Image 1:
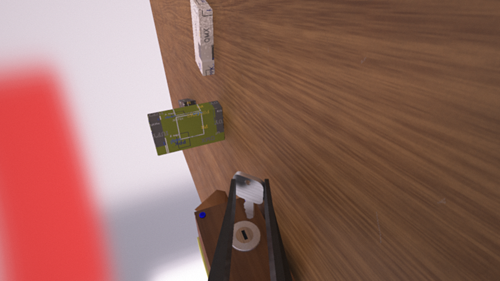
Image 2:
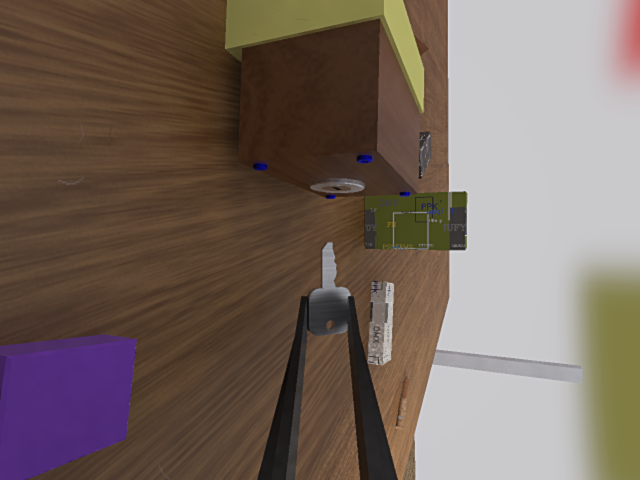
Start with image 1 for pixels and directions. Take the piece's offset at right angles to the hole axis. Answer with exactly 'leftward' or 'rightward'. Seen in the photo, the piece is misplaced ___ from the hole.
rightward

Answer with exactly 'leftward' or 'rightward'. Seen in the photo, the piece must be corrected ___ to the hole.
leftward

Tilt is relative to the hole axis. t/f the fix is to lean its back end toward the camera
true

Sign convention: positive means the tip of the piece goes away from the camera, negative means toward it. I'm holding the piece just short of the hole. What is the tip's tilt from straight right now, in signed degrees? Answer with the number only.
-2.9

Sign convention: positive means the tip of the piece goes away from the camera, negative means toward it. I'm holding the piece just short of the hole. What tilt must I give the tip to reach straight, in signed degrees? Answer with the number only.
2.9

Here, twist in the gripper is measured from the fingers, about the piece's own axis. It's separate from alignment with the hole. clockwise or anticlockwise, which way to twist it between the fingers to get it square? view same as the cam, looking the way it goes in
anticlockwise

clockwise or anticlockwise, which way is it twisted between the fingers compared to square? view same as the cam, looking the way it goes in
clockwise

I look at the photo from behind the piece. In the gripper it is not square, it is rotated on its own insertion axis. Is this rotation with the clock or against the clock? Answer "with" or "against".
with

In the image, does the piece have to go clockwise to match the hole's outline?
Yes.

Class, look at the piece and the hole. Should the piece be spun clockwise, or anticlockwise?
clockwise

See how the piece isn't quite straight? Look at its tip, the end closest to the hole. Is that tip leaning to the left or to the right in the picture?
Right
